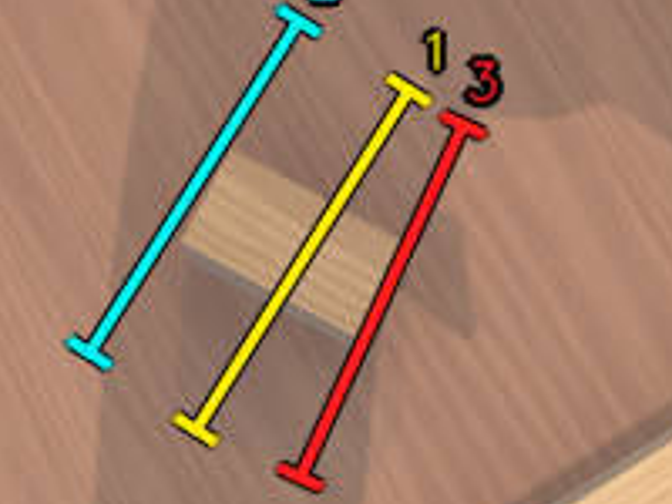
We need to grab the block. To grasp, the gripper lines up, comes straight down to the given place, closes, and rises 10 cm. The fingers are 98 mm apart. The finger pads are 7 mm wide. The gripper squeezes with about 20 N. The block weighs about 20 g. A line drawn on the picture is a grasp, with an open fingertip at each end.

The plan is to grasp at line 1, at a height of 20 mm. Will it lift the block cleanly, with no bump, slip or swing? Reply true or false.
true
